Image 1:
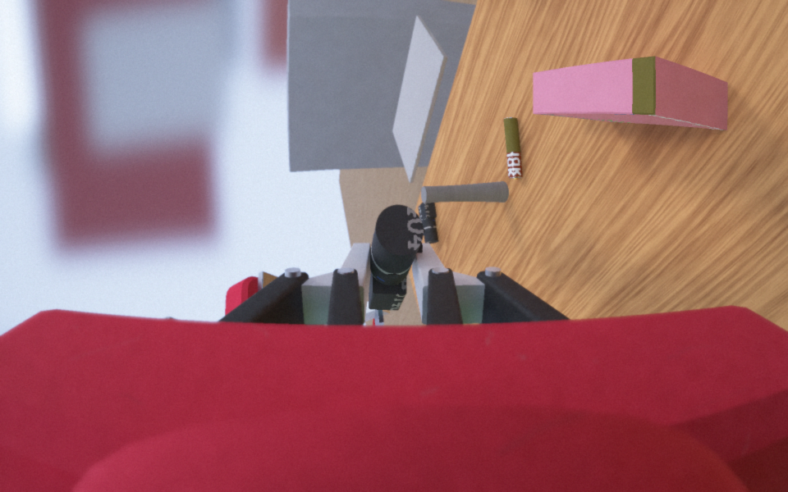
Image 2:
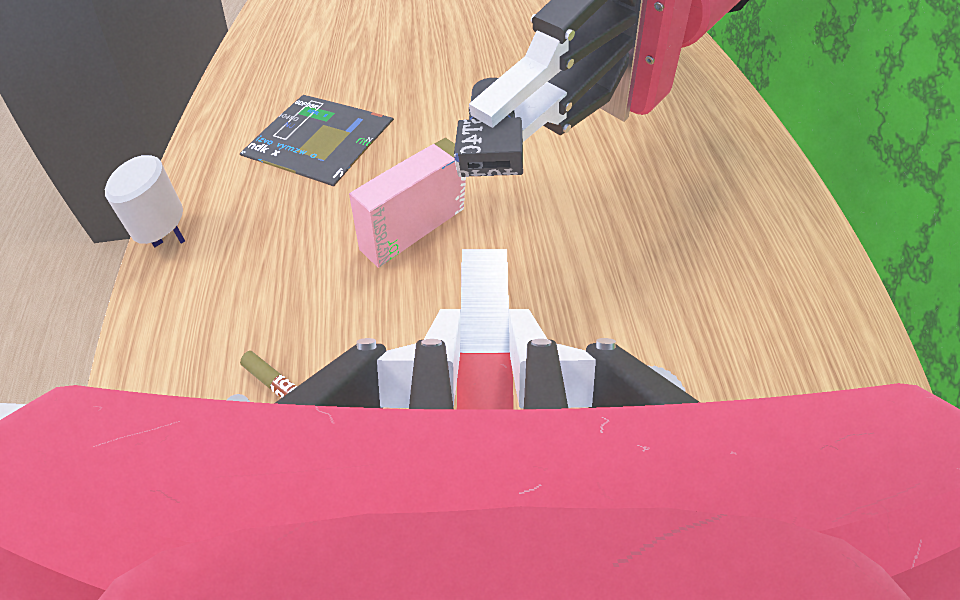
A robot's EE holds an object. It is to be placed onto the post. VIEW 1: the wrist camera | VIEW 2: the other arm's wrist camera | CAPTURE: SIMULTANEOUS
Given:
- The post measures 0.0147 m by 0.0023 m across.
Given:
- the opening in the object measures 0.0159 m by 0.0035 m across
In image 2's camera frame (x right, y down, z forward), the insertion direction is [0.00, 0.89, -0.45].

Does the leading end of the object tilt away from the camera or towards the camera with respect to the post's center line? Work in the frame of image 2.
Towards
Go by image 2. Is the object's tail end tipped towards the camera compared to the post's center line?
No
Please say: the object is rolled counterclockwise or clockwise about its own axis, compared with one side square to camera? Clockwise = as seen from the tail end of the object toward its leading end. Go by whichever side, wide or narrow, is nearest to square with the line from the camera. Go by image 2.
Clockwise
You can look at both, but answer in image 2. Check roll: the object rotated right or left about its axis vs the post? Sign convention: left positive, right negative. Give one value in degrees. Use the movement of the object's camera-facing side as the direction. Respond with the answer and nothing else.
6
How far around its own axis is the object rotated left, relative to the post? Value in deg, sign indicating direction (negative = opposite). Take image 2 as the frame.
6
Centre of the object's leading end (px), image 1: (383, 281)
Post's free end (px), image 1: (380, 308)
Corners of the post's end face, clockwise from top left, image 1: (376, 295), (380, 295), (383, 322), (379, 322)
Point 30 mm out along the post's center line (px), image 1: (382, 285)
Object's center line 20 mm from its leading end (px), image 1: (389, 262)
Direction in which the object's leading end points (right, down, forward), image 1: [-0.13, 0.44, 0.89]
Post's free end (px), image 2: (484, 251)
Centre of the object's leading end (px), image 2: (488, 164)
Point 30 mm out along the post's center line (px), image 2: (484, 181)
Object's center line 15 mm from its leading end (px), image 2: (490, 138)
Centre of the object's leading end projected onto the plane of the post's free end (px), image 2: (490, 251)
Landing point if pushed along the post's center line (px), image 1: (380, 312)
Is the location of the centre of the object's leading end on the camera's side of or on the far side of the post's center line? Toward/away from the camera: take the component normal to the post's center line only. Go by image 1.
Camera's side
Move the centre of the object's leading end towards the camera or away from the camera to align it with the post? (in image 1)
Away
